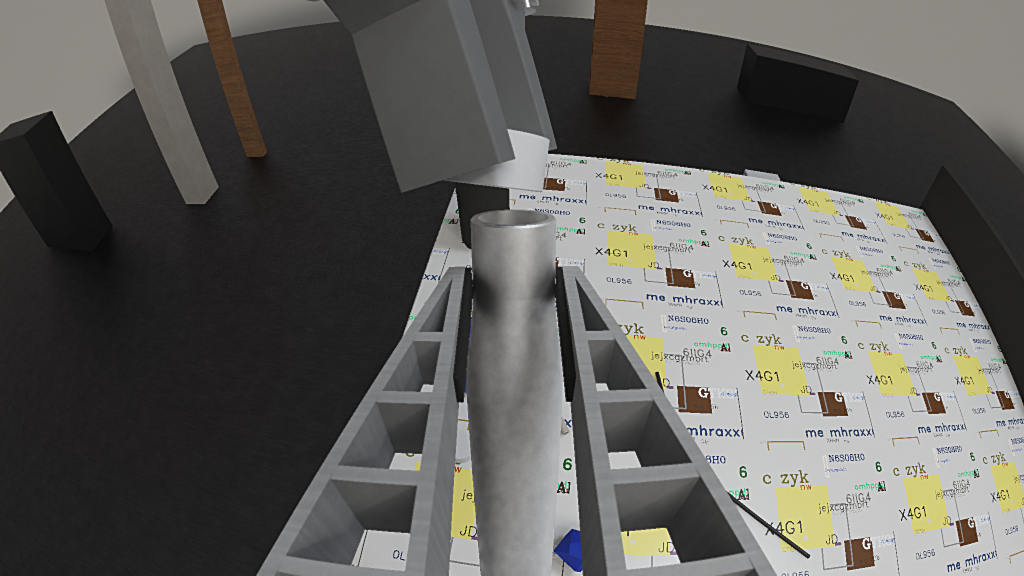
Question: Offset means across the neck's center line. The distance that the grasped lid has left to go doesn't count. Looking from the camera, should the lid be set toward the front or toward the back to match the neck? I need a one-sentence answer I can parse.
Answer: It should be set toward the back.

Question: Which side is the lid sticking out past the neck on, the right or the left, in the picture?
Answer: left

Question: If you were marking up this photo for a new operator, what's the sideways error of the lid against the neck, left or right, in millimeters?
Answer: Left, 6.3 mm

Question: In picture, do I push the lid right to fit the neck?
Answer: Yes

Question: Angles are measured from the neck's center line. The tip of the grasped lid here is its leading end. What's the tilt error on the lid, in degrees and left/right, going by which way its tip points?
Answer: 8° left

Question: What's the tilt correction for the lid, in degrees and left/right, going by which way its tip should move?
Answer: 8° right

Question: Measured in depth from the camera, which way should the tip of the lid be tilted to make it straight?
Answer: Away from the camera

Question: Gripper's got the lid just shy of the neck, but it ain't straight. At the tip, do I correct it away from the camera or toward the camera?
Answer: Away
